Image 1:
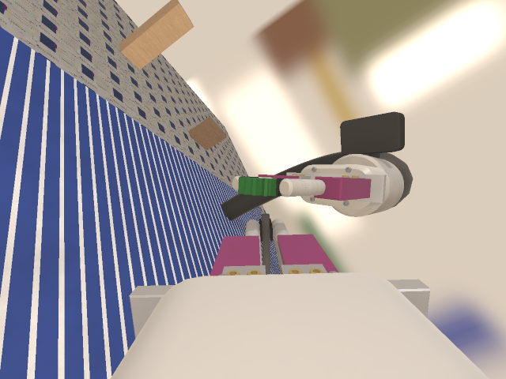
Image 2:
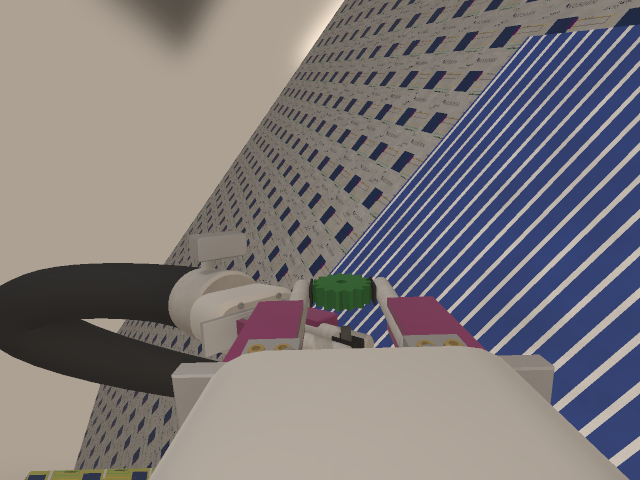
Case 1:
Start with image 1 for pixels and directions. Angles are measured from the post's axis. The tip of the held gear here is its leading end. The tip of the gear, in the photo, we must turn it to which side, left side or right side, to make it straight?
right
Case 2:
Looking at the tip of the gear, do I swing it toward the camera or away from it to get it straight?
Away
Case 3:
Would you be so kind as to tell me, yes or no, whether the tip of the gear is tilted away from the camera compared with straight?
No
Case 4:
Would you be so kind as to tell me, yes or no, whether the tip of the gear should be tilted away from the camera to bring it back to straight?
Yes
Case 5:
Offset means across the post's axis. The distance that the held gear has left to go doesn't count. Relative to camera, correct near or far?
Far
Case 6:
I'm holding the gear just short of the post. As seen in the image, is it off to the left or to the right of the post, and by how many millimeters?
To the left, 1 mm
